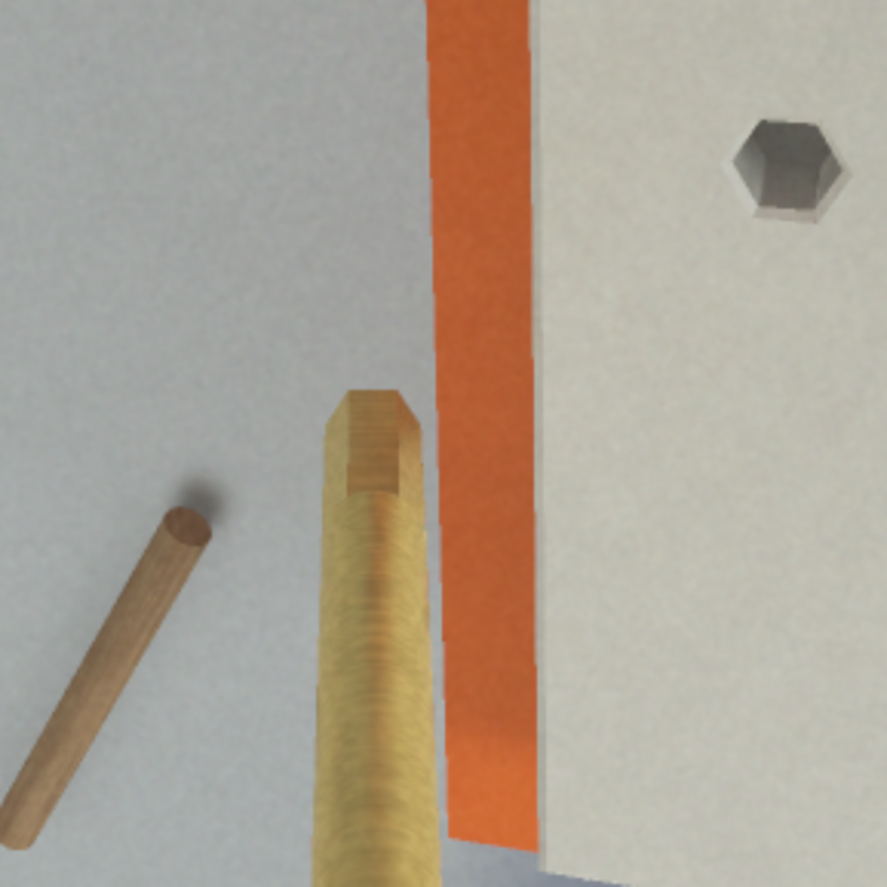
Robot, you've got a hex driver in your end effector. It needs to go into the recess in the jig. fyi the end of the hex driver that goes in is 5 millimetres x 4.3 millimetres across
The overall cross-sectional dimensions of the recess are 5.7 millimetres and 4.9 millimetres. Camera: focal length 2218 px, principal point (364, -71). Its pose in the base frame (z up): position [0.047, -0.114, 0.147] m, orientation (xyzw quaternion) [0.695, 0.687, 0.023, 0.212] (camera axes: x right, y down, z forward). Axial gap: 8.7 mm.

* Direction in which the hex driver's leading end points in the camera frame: [0.00, -0.33, 0.94]
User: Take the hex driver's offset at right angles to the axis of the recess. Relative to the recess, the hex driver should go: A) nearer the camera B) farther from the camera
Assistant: A
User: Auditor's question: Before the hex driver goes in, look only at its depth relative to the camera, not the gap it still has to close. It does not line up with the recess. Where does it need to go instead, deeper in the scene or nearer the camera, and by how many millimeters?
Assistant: Nearer the camera, 17.8 mm
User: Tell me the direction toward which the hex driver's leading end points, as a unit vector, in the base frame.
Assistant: [-0.01, -0.26, -0.97]
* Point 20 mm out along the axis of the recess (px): (746, 365)
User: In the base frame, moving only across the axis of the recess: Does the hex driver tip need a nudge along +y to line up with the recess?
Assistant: Yes
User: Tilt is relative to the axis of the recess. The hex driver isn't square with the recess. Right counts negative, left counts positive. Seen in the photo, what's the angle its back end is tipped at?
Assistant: -14°
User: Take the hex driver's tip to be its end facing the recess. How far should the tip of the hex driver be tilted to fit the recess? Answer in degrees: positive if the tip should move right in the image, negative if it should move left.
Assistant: +14°
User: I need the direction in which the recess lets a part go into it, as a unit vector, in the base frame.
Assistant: [0.00, 0.00, -1.00]
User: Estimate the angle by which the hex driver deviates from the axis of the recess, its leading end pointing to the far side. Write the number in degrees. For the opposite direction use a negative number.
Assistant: +4
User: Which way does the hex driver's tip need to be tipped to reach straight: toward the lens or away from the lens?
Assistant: Toward the lens, by 4°.
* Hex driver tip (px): (372, 422)
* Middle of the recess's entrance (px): (786, 169)
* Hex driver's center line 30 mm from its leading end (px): (375, 834)
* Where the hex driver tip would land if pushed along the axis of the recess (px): (412, 340)
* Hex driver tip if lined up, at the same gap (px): (770, 245)
